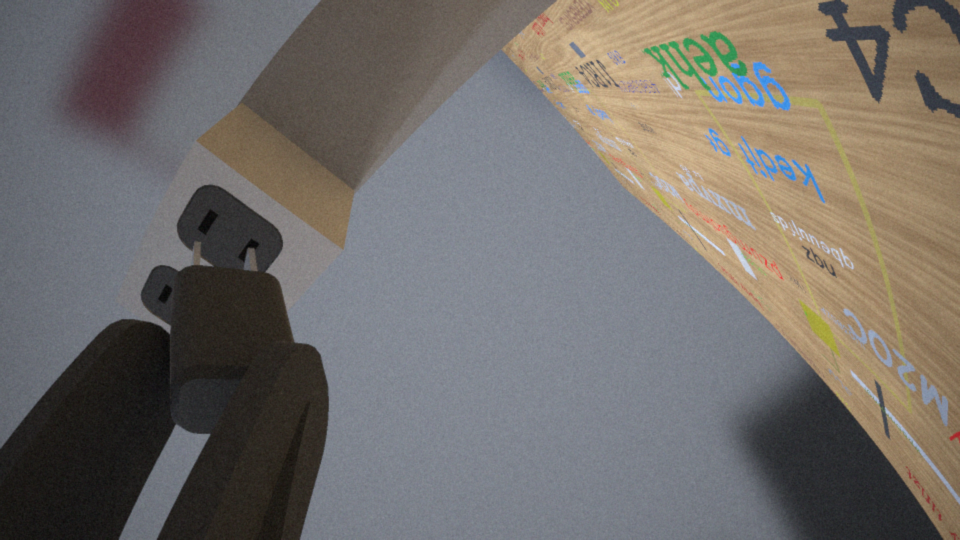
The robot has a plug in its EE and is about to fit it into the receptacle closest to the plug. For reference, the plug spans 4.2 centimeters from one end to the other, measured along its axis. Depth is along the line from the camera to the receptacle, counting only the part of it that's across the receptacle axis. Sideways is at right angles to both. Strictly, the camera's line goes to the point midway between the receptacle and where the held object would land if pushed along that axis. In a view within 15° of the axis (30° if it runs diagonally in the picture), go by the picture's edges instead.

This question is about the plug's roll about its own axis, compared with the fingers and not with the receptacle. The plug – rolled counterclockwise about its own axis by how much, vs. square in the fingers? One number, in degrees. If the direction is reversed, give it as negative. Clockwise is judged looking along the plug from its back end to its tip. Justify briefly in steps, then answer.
Across its tip, its midline runs from x=192, y=252 to x=251, y=259
Square in the fingers, that would run from x=194, y=264 to x=250, y=247
So it's rolled about 27° clockwise
Answer: -27
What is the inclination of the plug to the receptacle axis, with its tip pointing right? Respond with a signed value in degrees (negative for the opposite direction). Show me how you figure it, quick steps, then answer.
Tip at x=222, y=255
30 mm back along its center line: x=230, y=353
If it were straight, that would be at x=175, y=349
The difference has a component of 50.2 px right
At about 5.48 px/mm, that's 50.2 / 5.48 = 9.2 mm
Its back end leans asin(9.2 / 30) = 18° that way, so its tip points left
Answer: -18
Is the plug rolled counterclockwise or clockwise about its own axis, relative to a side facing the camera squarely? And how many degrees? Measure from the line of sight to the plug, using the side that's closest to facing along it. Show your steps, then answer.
Across its tip, its midline runs from x=192, y=252 to x=251, y=259
Square to the camera, that would run from x=192, y=257 to x=252, y=254
So it's rolled about 11° clockwise
Answer: clockwise, 11°
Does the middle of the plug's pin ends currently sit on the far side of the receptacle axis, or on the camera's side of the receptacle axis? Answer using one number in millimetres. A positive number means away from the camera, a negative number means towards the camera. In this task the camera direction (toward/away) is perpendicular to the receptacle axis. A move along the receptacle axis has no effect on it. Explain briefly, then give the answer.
Tip at x=222, y=255, receptacle at x=228, y=236
Gap along the axis ≈ 9.5 mm
Pushed straight in, it lands at x=234, y=234
Its miss has a component of 5.6 px towards the camera
Scale that way ≈ 3.26 px/mm
Offset = 5.6 / 3.26 = 1.7 mm
Answer: -1.7
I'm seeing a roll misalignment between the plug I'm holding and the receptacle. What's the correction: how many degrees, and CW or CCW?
20° CW
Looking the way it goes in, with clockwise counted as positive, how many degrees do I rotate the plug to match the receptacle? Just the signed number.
+20
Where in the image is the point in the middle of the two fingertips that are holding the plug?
x=231, y=357
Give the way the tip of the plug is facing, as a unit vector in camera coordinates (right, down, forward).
[-0.45, -0.58, 0.67]
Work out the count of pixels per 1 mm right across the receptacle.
3.9
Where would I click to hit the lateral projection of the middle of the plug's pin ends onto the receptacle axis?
x=215, y=258
